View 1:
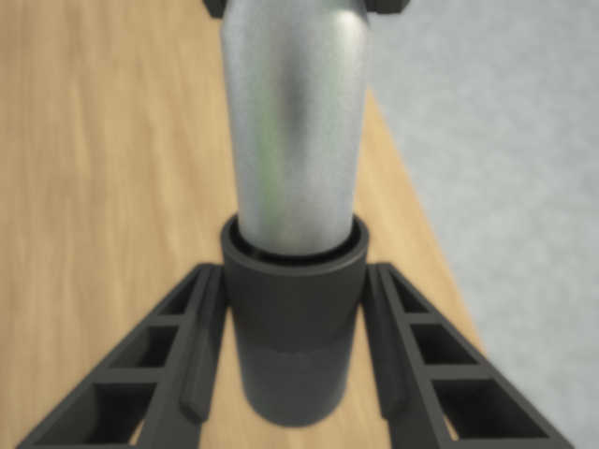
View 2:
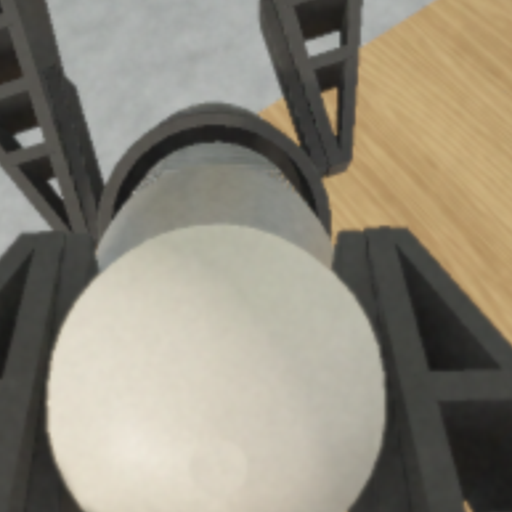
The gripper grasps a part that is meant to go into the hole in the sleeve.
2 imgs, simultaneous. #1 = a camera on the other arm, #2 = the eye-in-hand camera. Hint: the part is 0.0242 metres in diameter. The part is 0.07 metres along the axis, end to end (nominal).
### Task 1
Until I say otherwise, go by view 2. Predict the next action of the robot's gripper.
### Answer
It's lined up and straight, so guide it straight in.
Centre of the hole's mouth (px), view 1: (295, 226)
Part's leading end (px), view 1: (295, 224)
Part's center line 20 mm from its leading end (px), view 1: (295, 131)
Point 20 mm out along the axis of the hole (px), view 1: (295, 134)
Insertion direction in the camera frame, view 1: [-0.01, 0.87, 0.49]
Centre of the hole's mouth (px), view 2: (215, 228)
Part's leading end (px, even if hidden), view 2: (215, 229)
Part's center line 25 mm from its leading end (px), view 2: (215, 270)
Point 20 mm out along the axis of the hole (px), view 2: (215, 259)
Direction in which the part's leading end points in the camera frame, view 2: [-0.02, -0.08, 1.00]
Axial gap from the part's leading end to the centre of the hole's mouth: 0.5 mm
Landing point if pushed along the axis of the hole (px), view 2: (215, 228)
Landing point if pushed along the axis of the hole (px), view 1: (295, 226)
